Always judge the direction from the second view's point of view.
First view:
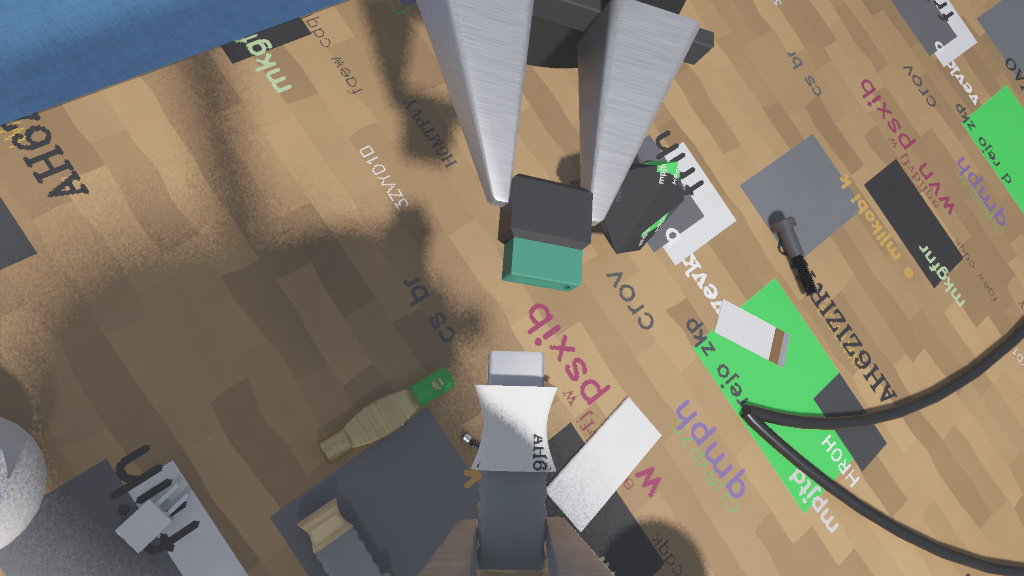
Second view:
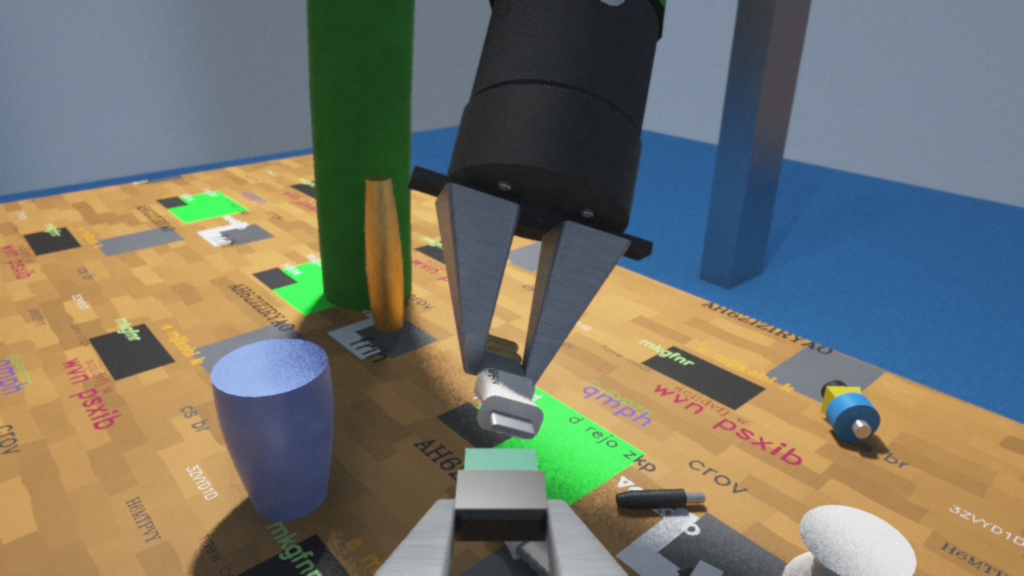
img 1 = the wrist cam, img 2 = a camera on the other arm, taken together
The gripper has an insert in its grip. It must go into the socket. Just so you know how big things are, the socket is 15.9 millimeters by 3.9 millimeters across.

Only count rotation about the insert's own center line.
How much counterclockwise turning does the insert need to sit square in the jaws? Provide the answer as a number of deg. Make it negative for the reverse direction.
0
